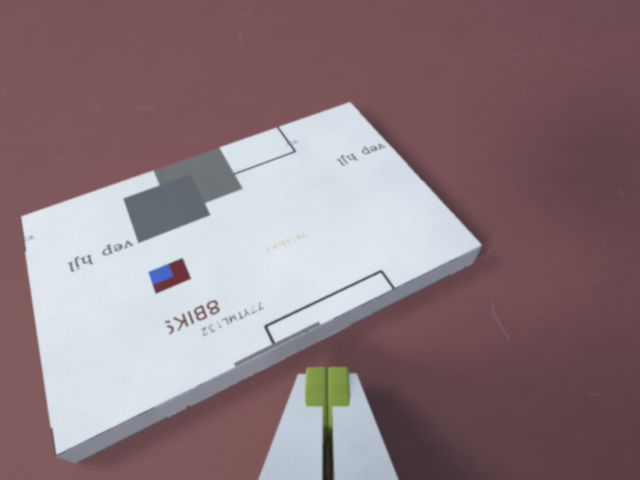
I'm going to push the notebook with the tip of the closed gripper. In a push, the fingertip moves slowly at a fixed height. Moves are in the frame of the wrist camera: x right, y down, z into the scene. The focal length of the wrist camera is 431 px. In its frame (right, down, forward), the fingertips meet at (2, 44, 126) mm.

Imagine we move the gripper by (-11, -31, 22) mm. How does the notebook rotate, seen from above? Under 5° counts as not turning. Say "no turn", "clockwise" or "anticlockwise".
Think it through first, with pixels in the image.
The push goes from (327, 391) to (294, 279).
In the image, it goes mostly up.
The center of mass is at (245, 240).
The push's line passes right of the center of mass.
Pushing up, right of the center of mass, turns it counterclockwise.
Answer: anticlockwise
